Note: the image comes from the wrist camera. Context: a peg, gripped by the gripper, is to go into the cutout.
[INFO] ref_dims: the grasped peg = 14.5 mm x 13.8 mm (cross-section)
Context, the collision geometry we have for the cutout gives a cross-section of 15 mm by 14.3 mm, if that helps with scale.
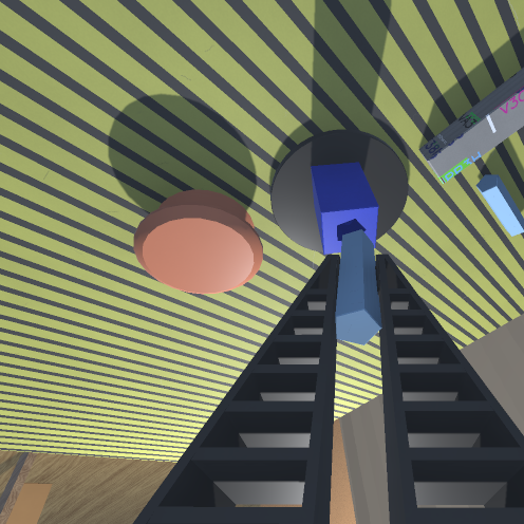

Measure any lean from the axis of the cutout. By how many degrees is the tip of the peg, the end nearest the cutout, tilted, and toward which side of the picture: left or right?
8° to the right
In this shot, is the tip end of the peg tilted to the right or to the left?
It's tilted to the right.
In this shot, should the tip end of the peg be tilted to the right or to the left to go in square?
It should be tilted to the left.
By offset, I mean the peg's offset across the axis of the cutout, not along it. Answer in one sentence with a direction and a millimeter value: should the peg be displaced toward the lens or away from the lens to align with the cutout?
It should be displaced 3.1 mm away from the lens.
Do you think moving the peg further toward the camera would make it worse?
Yes
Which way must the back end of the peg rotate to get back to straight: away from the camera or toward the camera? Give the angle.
Away from the camera, 17°
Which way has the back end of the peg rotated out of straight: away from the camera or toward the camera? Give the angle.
Toward the camera, 17°
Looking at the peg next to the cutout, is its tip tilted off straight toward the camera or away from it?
Its tip is tilted off away from the camera.
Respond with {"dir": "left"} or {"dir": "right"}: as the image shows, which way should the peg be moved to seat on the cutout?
{"dir": "left"}
